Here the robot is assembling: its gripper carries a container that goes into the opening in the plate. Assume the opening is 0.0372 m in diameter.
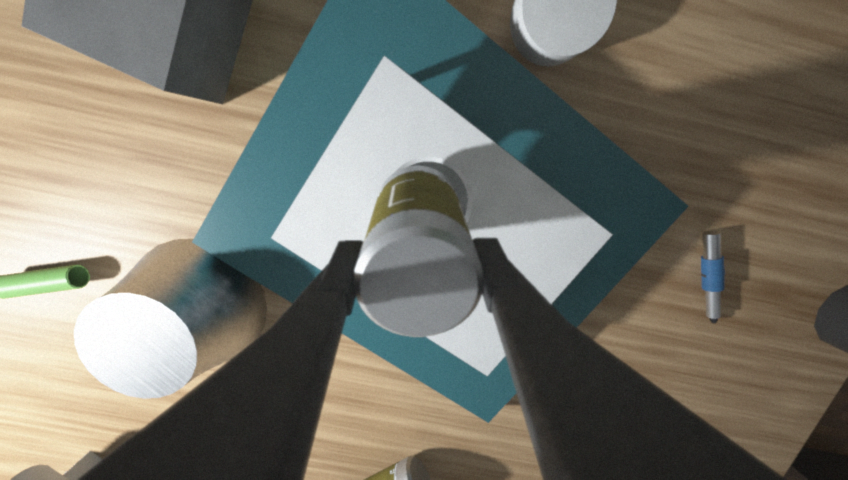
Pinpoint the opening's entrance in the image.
(428, 202)
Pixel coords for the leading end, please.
(417, 204)
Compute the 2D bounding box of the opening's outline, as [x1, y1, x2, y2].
[387, 161, 468, 241]
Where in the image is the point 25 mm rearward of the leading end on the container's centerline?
(417, 226)
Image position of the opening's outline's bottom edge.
(427, 241)
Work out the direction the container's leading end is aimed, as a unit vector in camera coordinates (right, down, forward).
[-0.01, -0.44, 0.90]
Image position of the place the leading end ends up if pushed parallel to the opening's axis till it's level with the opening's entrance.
(417, 202)
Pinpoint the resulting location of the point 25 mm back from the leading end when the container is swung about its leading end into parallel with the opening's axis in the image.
(417, 214)
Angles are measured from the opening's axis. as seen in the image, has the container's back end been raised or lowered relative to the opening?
it's been lowered.
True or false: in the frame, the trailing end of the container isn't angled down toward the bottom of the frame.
False
